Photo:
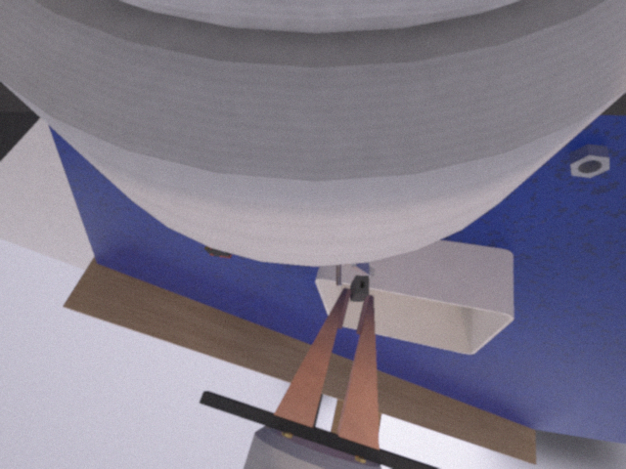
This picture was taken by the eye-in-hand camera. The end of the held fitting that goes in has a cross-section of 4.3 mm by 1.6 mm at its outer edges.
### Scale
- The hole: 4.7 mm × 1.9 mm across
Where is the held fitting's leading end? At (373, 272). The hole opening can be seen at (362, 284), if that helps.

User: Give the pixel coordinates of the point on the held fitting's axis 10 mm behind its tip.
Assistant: (364, 266)
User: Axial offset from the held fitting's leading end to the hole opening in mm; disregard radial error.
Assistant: 23.6 mm
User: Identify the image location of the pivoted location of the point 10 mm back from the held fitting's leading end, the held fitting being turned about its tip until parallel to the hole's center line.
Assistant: (377, 266)
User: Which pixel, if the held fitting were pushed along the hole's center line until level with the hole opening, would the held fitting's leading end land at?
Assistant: (365, 283)
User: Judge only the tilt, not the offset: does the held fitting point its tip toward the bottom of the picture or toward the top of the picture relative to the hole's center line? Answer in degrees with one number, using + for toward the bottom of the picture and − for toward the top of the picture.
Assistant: 2
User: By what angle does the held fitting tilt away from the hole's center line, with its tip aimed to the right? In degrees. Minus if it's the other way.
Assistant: 31
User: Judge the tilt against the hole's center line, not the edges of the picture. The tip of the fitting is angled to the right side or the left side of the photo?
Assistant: It is angled to the right side.
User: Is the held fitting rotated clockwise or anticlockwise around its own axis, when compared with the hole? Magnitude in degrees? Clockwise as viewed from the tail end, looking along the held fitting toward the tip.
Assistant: Unclear from this view: probably between 8° clockwise and 21° anticlockwise. I'd look again from closer, or from another side.
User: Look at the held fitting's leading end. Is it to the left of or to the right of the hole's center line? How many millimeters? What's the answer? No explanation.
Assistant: 1.5 mm right
